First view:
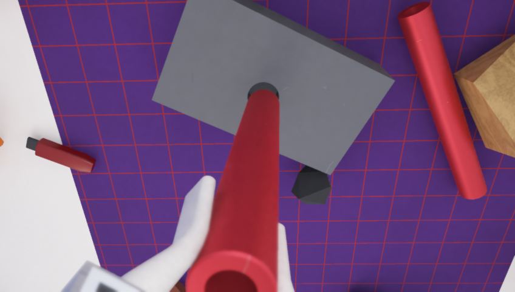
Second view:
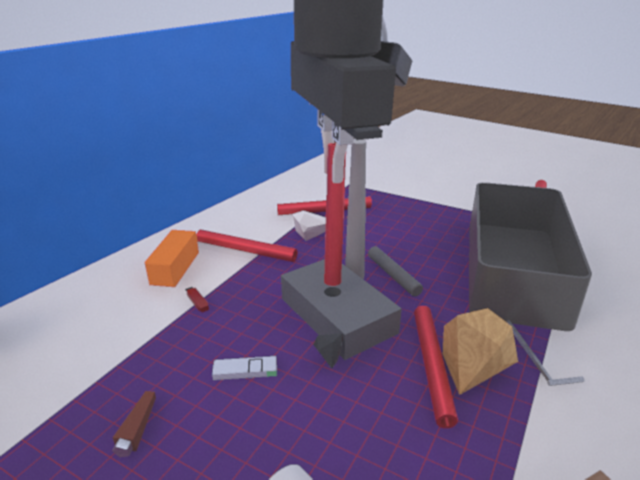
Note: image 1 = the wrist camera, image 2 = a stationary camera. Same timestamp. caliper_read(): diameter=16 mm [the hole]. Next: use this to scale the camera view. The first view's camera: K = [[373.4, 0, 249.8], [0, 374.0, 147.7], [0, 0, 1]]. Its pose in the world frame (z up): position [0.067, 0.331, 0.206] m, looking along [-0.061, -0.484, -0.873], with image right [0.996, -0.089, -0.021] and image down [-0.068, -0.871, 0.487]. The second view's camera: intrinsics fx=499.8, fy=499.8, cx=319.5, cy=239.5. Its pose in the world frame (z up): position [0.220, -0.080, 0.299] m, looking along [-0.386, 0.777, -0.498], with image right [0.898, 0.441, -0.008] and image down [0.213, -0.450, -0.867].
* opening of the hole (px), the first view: (263, 97)
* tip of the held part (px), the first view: (263, 105)
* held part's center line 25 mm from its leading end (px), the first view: (260, 120)
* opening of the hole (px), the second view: (332, 291)
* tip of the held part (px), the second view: (332, 282)
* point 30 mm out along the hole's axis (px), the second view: (332, 264)
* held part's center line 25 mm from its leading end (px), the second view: (333, 256)
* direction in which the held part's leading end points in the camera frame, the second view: [-0.02, 0.93, 0.36]
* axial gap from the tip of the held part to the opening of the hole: 10.8 mm
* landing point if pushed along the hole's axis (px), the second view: (332, 291)
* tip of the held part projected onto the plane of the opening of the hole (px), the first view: (263, 97)
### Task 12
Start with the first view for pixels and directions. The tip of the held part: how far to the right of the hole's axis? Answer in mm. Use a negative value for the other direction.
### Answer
-0.1
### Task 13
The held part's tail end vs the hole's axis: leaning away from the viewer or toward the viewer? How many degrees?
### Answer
8.4° toward
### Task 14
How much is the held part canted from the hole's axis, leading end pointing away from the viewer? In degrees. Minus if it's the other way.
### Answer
8.4
